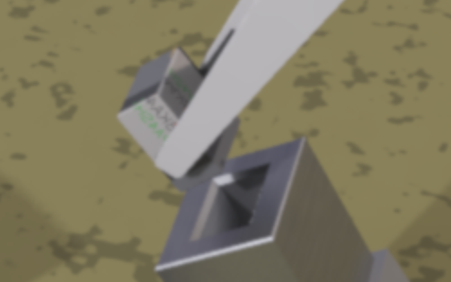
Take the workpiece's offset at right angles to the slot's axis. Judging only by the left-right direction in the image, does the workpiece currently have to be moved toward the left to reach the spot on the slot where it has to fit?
Yes
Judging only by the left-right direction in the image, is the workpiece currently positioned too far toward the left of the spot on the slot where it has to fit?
No
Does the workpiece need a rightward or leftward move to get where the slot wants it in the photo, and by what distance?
Leftward, 1 mm
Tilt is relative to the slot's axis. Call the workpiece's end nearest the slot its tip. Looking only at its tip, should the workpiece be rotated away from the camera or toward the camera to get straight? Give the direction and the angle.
Away from the camera, 4.9°
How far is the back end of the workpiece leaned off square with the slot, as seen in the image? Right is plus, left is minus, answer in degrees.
-8.4°
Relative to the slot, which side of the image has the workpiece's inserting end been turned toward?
Right
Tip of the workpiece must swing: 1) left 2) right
1
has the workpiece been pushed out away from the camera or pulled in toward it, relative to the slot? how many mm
pushed out away from the camera, 4 mm
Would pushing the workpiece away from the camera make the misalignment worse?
Yes
